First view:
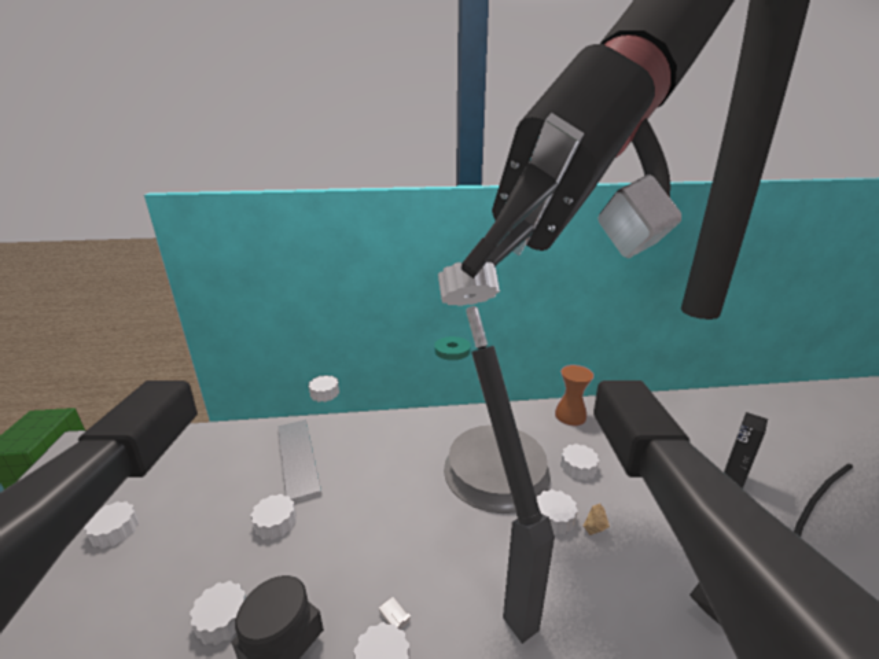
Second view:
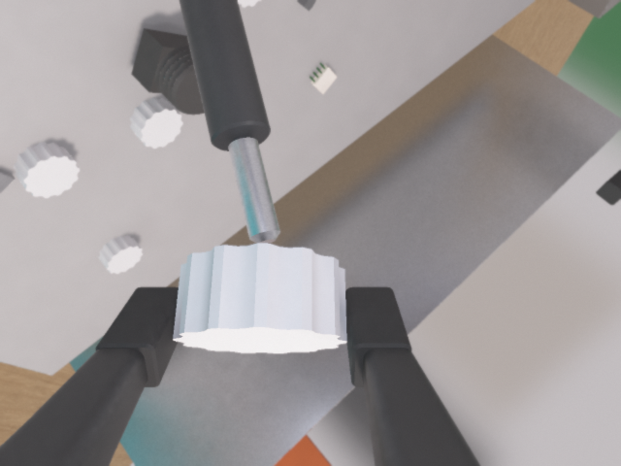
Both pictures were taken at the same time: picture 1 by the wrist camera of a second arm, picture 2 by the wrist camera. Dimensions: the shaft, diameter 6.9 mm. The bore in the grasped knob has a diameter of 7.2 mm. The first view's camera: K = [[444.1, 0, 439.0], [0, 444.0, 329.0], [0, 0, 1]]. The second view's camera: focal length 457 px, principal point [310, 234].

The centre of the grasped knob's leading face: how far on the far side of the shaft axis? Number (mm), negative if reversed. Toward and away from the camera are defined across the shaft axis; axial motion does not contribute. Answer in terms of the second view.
-2
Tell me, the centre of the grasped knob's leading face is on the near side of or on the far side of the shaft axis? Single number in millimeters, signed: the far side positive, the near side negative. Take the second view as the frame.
-2
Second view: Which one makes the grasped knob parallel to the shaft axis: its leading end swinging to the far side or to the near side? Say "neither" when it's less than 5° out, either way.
Near side
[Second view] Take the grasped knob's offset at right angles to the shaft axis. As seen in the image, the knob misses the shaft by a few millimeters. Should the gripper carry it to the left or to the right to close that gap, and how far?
To the right, 2 mm
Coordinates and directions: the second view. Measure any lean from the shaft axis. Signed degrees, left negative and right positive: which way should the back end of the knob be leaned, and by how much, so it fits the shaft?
+14.7°
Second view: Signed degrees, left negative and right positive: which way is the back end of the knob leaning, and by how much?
-14.7°
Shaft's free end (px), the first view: [470, 306]
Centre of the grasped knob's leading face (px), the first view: [470, 295]
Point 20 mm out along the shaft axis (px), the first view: [461, 273]
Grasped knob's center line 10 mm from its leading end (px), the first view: [467, 279]
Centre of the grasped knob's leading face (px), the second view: [264, 271]
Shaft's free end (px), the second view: [266, 242]
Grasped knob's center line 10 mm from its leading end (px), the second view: [262, 318]
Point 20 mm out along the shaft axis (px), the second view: [288, 332]
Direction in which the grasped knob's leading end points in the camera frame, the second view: [0.00, -0.93, 0.37]
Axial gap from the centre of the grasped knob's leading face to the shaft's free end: 6 mm
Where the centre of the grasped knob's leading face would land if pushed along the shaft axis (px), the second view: [257, 242]
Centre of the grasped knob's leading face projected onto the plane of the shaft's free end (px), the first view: [473, 306]
